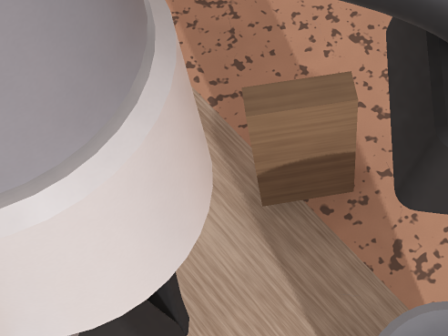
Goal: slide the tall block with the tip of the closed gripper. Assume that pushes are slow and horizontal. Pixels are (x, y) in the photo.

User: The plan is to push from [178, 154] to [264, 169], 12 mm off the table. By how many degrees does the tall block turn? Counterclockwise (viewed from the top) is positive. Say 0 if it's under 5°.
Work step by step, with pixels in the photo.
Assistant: In the photo, it goes mostly right.
The center of mass is at [303, 144]. Projected to the push's height, it's at [305, 176].
The push's line passes through the center of mass.
Pushing right, through the center of mass, slides it with almost no turn.
Answer: 0
